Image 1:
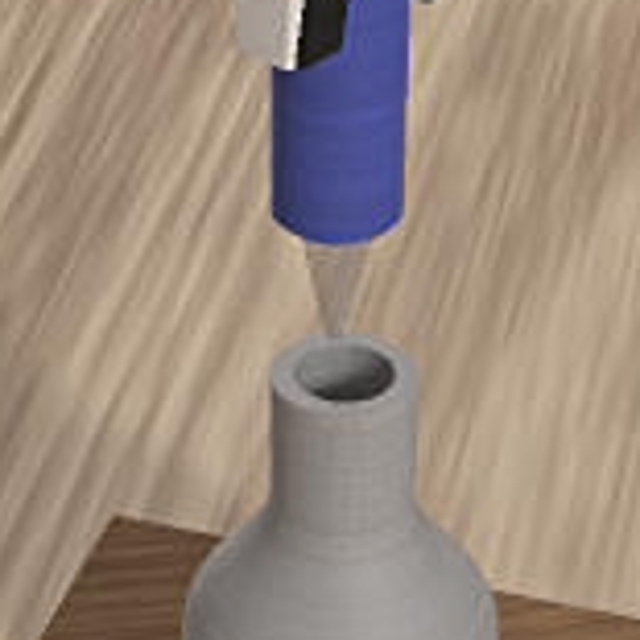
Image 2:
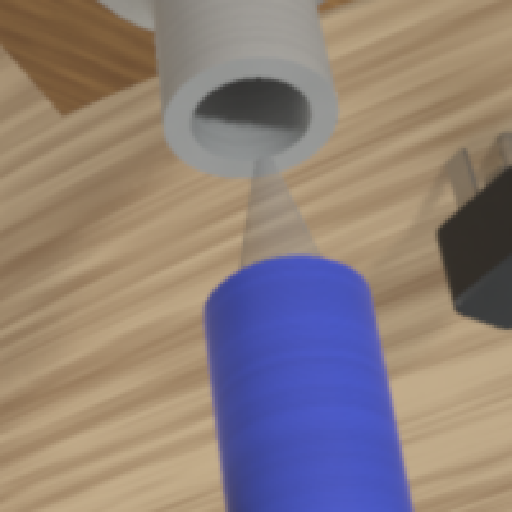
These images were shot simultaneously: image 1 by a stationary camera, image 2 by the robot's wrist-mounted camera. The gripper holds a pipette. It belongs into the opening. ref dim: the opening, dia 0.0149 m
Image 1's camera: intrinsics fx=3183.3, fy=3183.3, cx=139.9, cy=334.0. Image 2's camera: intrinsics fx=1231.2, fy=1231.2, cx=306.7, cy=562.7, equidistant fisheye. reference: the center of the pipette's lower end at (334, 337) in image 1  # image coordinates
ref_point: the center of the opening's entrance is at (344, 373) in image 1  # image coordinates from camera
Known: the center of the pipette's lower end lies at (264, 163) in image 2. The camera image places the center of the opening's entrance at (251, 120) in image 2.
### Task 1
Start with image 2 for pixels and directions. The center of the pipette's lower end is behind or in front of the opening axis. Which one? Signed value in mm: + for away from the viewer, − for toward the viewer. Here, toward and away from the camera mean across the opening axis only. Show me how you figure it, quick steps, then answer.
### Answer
Image 2: leading end at (264, 163), opening at (251, 120)
Image 1: leading end at (334, 337), opening at (344, 373)
Let g be the gap along the axis, d the offset away from image 2's camera, and s the offset to the right in image 2
s ≈ 0.7 mm
In image 2 it looks 5.4 mm out along the axis: 0.72 g + 0.69 d = 5.4
In image 1 it looks -1.5 mm across the axis (right is positive): -0.84 d - 0.55 s = -1.5
Solving: g = 6.2 mm, d = 1.3 mm
=> 1.3
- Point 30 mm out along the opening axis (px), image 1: (347, 195)
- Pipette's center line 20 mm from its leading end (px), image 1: (336, 218)
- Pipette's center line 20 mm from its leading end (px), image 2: (285, 295)
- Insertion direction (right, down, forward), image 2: [-0.14, -0.91, 0.39]
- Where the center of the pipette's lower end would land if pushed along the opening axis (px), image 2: (258, 126)
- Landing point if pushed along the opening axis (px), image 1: (334, 372)
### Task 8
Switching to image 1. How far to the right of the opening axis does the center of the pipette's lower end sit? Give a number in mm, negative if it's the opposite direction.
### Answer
-1.5
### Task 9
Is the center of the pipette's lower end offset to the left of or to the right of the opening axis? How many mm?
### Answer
Left, 1.5 mm
